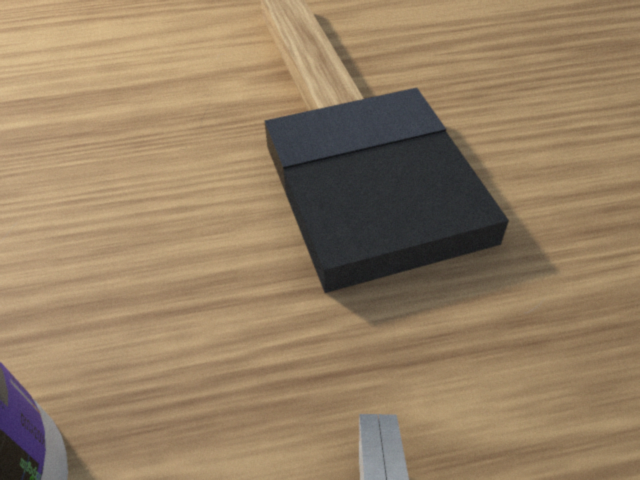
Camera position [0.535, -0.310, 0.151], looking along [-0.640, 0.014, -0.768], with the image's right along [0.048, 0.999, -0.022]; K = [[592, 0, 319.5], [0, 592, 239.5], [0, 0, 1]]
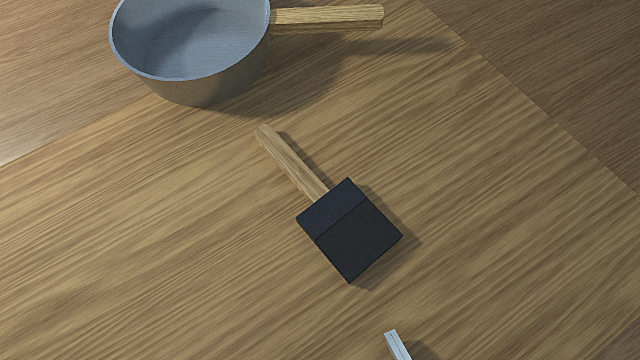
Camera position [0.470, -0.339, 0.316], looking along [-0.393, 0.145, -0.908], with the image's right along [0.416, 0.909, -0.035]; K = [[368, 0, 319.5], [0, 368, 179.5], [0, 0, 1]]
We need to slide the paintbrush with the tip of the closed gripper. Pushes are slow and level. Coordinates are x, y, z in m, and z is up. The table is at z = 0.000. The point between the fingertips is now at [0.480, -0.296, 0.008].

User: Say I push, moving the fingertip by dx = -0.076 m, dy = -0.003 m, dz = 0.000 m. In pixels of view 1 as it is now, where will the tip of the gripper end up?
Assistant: [341, 210]

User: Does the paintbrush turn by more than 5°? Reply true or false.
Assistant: false
